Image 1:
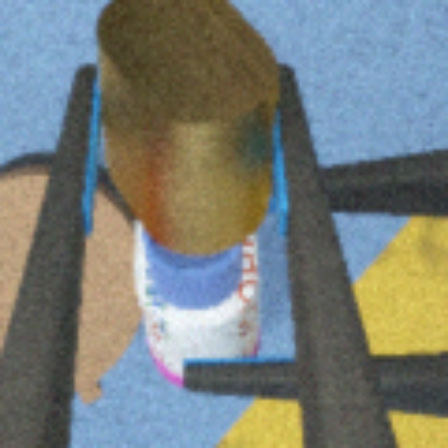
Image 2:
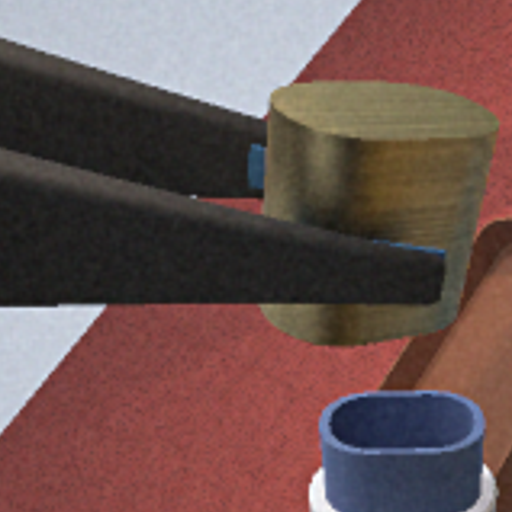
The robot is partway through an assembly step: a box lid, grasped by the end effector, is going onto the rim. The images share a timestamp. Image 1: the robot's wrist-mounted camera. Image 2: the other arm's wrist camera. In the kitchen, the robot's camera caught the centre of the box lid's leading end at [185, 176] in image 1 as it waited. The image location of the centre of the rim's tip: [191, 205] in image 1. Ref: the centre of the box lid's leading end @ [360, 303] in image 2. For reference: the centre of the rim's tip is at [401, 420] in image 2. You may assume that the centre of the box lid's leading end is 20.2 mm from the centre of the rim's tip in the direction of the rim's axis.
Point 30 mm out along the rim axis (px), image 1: [180, 109]
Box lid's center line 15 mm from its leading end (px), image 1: [185, 108]
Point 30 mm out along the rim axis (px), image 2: [398, 237]
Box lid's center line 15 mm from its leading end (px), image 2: [374, 204]
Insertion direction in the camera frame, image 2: [0.02, 0.84, 0.54]
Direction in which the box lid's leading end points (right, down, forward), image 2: [-0.15, 0.80, 0.58]
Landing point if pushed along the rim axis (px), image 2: [365, 421]
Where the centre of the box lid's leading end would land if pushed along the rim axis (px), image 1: [192, 236]

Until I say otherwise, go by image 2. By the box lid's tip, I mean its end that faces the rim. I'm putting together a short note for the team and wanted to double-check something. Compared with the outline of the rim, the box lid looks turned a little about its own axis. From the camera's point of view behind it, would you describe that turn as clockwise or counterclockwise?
Counterclockwise

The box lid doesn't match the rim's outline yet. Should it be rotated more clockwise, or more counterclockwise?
It should be rotated more clockwise.

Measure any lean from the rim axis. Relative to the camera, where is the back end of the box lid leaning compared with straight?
Toward the camera

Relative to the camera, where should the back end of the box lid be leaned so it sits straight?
Away from the camera

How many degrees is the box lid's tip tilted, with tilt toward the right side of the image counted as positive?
-10°

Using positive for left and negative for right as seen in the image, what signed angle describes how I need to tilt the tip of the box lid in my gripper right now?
-10°

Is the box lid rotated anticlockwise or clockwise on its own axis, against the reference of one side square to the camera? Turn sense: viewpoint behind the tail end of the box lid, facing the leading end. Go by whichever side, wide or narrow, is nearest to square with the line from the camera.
Anticlockwise

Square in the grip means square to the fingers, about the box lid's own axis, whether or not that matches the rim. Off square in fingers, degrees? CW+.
-30°

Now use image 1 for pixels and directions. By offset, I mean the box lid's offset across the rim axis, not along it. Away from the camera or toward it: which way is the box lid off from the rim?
toward

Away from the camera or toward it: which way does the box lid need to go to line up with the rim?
away
